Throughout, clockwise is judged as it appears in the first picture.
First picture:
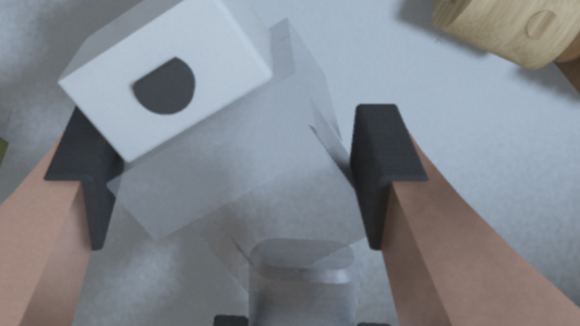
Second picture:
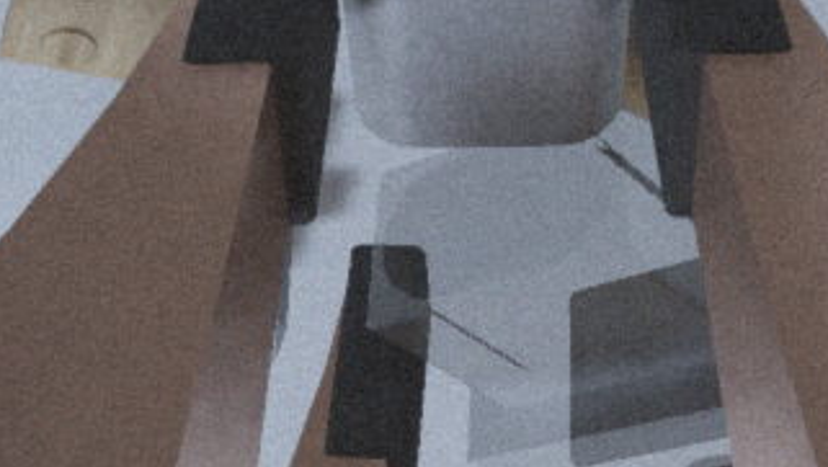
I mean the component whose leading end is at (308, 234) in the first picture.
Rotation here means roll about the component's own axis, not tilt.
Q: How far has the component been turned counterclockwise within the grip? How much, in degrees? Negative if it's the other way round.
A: -2
